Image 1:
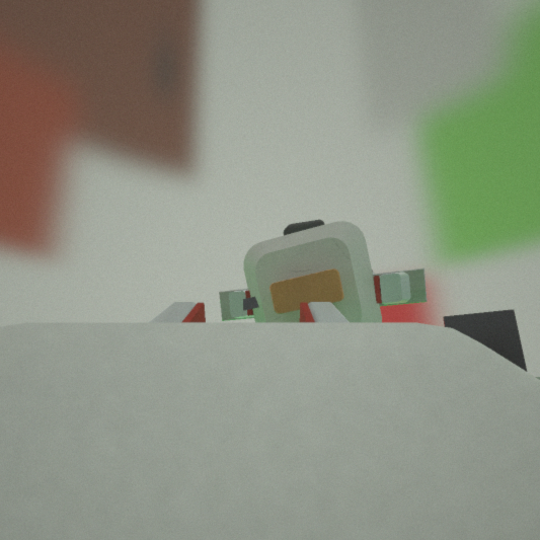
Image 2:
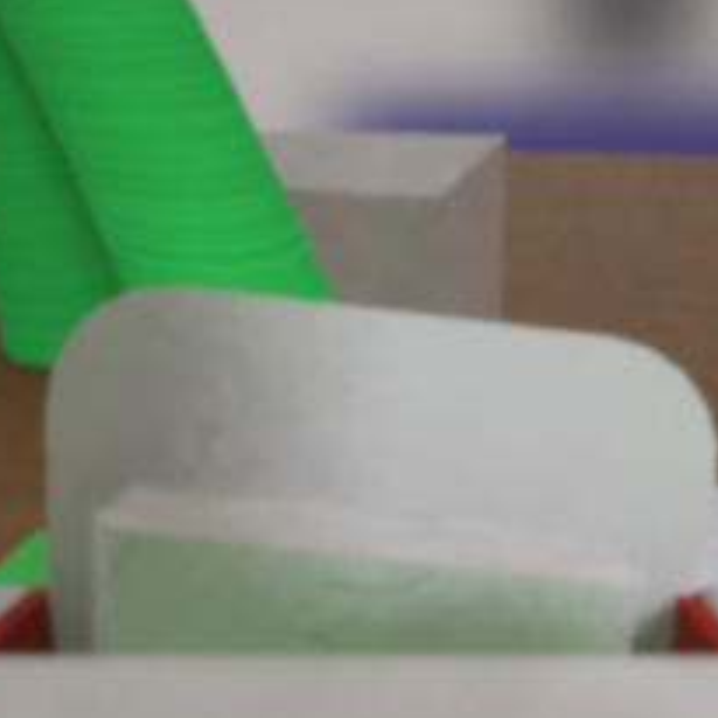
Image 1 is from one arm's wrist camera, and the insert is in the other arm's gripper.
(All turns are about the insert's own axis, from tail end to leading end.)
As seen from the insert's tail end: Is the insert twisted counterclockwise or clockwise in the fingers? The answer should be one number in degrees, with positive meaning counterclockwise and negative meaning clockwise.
-6
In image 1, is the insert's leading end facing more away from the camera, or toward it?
Toward
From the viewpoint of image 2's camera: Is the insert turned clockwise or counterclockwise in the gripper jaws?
Clockwise
